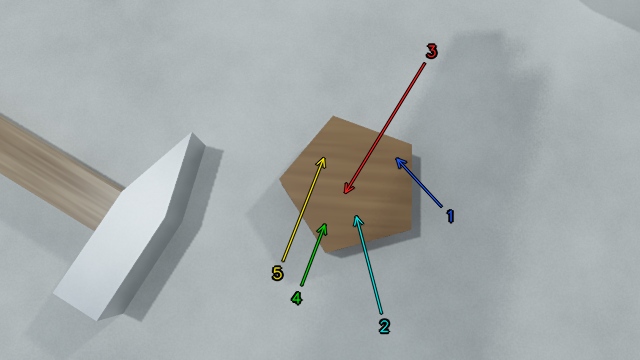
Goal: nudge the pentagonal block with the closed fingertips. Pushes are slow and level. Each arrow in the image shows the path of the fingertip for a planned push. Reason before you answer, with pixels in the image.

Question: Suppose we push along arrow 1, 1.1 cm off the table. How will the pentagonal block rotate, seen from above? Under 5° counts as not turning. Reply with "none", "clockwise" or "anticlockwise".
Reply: Center of mass: (350, 186)
Path: (441, 206) to (397, 159)
Looking along the push, its line passes 2.4 cm right of the center of mass.
Pushing on the right turns it counterclockwise.
Answer: anticlockwise
